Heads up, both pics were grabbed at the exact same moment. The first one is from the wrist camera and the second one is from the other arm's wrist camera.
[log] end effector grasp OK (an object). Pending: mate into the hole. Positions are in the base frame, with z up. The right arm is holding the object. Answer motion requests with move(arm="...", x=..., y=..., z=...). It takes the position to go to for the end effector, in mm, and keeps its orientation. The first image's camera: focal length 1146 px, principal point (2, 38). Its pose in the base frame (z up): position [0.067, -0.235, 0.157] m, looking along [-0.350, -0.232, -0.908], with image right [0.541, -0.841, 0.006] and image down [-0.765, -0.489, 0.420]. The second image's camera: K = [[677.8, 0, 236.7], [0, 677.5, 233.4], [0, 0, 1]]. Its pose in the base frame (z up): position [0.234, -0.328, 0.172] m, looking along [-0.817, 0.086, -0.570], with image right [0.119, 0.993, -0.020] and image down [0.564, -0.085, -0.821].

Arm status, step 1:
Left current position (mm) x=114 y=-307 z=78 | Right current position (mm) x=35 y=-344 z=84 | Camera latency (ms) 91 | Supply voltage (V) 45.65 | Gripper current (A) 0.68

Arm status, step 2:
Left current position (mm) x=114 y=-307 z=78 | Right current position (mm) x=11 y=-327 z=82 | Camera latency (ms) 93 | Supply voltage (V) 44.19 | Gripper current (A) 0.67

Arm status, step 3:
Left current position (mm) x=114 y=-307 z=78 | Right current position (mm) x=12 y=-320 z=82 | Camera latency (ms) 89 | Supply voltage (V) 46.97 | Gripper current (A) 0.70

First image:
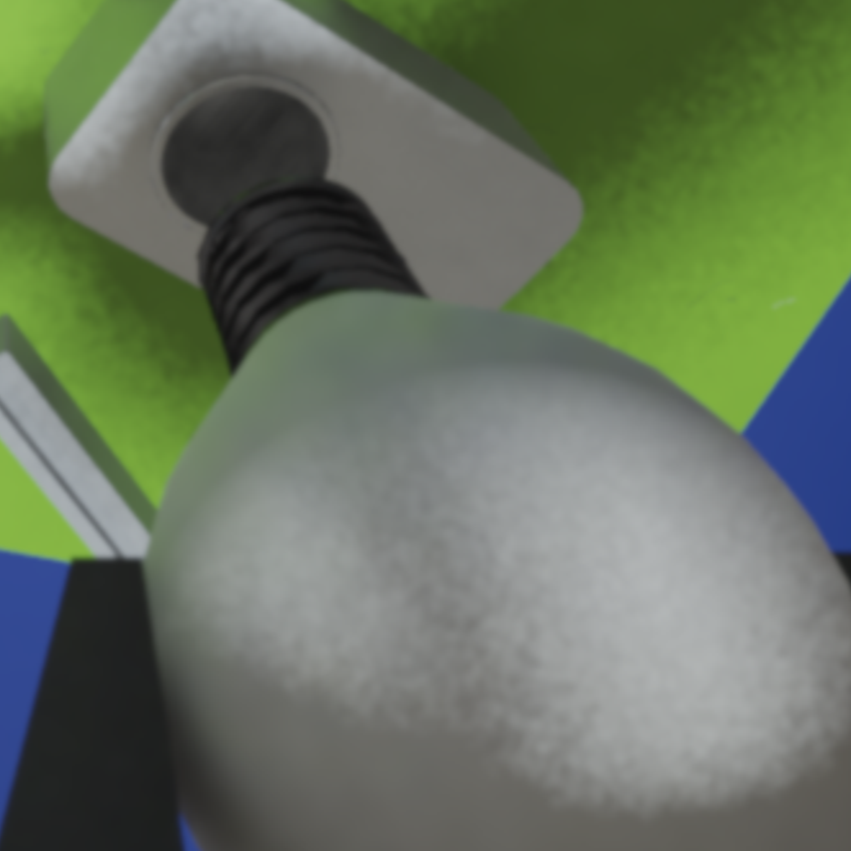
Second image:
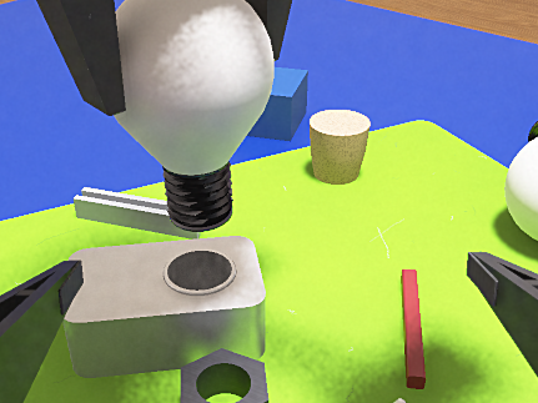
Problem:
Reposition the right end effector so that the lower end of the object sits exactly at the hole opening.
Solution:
move(arm="right", x=9, y=-322, z=53)
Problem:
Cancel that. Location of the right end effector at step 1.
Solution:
x=35 y=-344 z=84
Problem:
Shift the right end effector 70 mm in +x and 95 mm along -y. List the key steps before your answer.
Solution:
Now at x=12 y=-320 z=82
Move by x=70 y=-95 z=0
x: 12 + 70 = 82
y: -320 - 95 = -415
z: 82 + 0 = 82
Answer: move(arm="right", x=82, y=-415, z=82)
